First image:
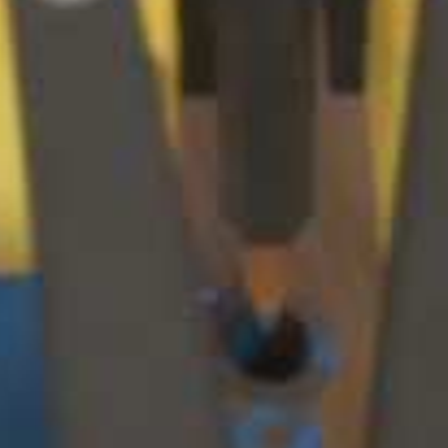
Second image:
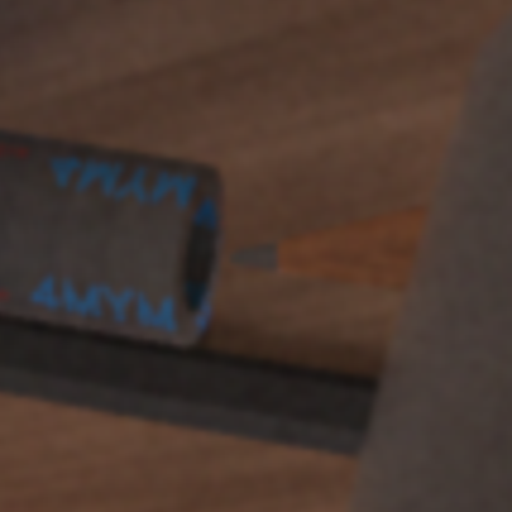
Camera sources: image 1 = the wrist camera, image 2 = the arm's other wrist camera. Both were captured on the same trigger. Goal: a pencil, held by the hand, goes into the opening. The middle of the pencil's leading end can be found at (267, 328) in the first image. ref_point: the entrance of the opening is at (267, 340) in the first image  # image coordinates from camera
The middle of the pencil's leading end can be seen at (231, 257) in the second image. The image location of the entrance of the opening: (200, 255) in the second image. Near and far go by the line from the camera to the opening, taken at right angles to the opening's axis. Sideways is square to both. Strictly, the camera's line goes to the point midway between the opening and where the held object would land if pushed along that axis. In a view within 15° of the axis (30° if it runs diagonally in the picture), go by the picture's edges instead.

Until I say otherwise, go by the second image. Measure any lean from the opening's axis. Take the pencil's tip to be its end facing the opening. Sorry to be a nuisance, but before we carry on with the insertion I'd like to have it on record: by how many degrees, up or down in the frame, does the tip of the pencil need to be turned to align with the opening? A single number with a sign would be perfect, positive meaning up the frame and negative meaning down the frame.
+11°
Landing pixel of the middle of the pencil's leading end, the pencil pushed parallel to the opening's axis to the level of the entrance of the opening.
(198, 252)
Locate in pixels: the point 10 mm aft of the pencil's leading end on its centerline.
(371, 252)
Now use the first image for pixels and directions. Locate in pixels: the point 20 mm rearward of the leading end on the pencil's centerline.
(267, 176)
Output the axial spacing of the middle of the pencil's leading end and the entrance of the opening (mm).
2.3
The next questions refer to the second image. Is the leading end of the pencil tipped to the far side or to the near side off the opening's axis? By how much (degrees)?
10° to the far side
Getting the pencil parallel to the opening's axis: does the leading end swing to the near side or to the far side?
near side
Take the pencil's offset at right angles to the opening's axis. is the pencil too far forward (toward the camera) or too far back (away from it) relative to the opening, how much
too far forward, 0.7 mm
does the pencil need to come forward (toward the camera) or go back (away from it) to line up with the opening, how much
back, 0.7 mm
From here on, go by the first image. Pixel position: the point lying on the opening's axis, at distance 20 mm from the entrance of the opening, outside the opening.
(331, 197)
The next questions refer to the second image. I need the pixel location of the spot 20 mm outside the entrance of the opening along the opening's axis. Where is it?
(491, 301)
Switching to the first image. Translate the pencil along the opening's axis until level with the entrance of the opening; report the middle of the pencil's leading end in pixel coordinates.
(260, 343)
